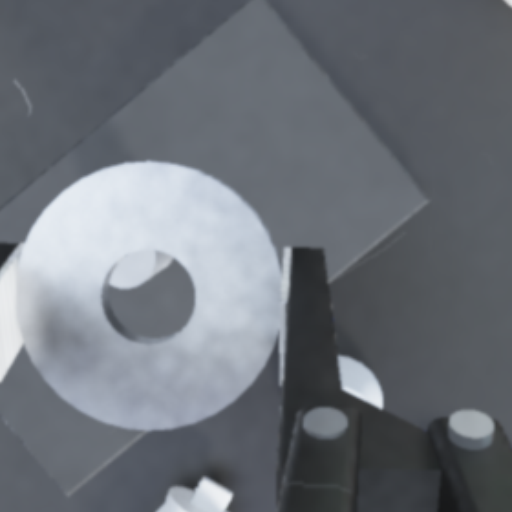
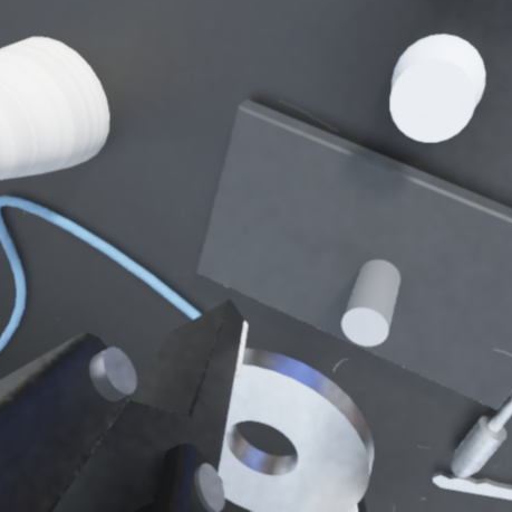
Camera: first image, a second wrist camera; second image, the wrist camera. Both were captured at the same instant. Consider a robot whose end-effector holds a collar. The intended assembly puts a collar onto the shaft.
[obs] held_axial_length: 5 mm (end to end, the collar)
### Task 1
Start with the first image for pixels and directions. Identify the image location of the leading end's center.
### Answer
(154, 292)
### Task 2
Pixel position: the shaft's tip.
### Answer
(124, 257)
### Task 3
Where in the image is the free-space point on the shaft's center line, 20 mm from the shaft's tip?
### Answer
(101, 268)
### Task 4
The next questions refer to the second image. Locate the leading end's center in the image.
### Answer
(269, 430)
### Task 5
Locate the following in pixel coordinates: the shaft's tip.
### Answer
(364, 327)
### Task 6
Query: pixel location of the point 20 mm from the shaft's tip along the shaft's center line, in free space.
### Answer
(351, 373)
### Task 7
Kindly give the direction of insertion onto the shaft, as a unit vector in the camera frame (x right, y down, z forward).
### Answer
[0.31, -0.48, 0.82]
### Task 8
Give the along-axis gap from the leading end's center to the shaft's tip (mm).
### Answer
55
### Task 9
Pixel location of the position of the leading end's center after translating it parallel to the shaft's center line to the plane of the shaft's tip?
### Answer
(333, 281)
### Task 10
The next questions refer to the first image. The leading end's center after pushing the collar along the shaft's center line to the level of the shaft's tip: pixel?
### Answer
(202, 254)
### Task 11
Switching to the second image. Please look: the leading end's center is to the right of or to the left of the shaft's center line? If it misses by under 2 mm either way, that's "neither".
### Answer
Left
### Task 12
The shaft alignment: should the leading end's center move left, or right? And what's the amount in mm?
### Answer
13 mm right
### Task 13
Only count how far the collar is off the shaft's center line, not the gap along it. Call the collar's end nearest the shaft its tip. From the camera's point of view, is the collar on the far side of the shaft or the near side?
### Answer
The near side
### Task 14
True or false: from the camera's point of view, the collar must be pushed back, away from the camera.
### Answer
True
